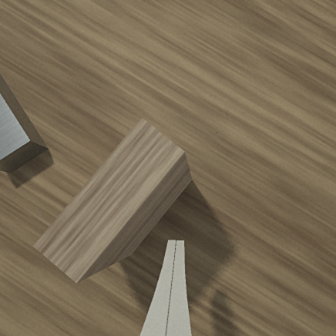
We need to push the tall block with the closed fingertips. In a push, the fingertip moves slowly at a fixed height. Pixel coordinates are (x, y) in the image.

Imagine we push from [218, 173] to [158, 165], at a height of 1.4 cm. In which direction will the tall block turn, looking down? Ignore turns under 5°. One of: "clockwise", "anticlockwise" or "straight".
anticlockwise
